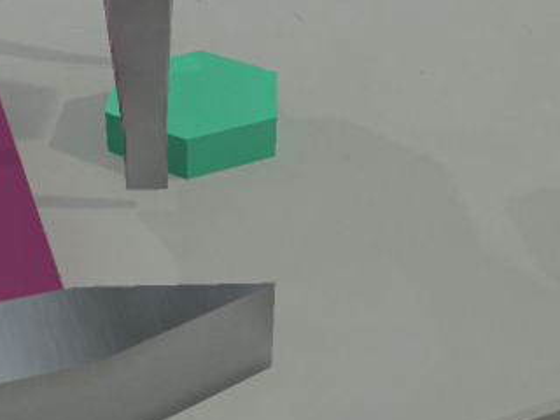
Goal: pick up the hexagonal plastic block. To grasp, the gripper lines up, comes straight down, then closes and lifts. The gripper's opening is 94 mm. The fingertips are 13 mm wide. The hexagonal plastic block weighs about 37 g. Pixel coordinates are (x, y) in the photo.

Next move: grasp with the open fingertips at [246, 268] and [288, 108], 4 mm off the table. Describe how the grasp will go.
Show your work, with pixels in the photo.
Way in: a finger hits the hexagonal plastic block at [277, 74].
Answer: A finger hits the hexagonal plastic block on the way in.
